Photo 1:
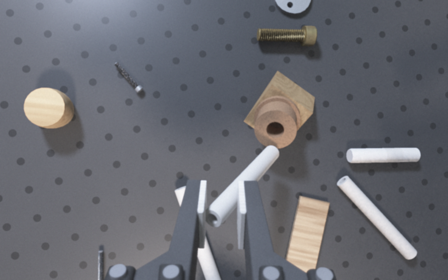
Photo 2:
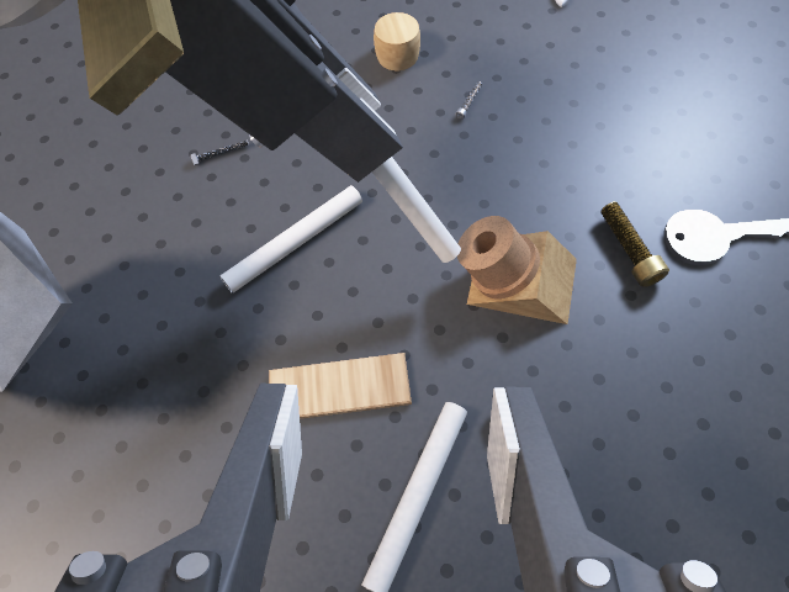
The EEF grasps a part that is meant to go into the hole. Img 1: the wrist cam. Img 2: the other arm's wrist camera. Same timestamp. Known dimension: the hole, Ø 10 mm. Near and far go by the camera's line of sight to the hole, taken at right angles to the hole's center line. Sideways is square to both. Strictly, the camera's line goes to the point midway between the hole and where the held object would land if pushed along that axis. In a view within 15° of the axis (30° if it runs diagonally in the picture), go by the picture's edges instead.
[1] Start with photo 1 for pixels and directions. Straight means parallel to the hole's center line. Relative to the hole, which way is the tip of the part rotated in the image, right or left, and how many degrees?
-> Right, 16.9 degrees
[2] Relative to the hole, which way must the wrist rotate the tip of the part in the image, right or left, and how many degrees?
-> Left, 16.9 degrees
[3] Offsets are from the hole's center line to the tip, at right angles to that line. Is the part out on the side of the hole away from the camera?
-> Yes
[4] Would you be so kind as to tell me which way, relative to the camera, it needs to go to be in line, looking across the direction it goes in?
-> Toward the camera
